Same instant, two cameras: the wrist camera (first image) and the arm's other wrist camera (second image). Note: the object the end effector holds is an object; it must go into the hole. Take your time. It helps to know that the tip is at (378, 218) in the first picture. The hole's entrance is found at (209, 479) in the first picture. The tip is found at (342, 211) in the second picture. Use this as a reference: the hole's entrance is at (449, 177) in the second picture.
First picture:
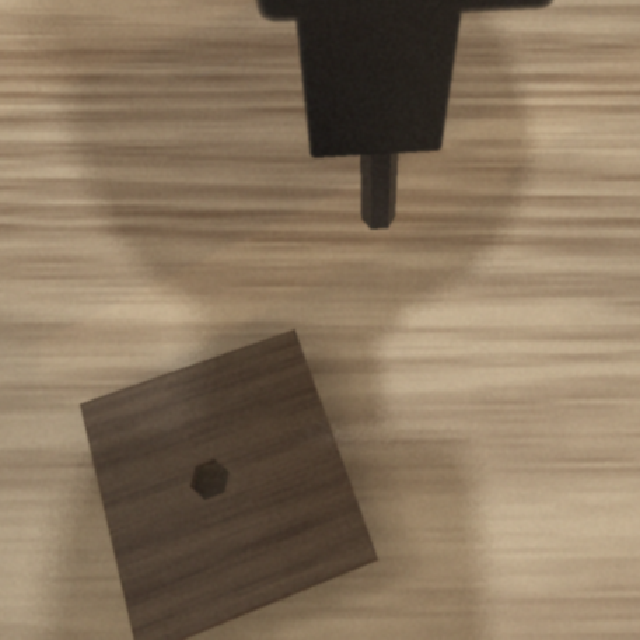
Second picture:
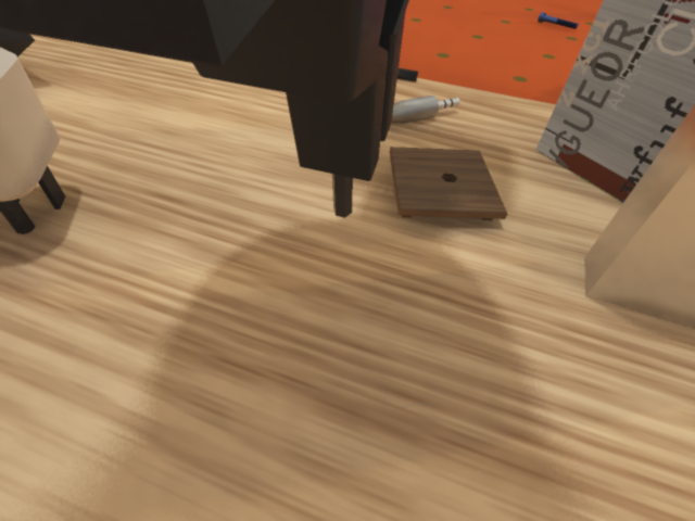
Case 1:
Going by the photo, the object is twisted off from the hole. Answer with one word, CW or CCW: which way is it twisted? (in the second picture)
CW

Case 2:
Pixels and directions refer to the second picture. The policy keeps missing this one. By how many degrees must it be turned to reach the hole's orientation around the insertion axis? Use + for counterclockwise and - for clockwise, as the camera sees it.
16.3°

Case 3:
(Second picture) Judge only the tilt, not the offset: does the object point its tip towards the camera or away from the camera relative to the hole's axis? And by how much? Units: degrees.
Away, 10.8 degrees

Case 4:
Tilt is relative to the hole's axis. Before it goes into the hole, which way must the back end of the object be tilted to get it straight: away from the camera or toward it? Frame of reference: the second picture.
The back end must be tilted 10.8° away from the camera.

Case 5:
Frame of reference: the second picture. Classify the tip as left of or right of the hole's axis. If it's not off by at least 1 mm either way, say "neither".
Left

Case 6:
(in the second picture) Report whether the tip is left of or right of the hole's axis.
Left

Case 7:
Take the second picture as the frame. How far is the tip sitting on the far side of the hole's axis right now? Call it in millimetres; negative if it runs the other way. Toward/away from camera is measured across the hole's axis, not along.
-34
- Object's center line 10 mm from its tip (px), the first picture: (378, 173)
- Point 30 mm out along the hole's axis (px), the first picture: (150, 439)
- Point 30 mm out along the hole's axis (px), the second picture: (475, 86)
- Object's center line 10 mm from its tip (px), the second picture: (342, 185)
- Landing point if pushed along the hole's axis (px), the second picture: (341, 229)
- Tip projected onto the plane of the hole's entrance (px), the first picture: (377, 238)
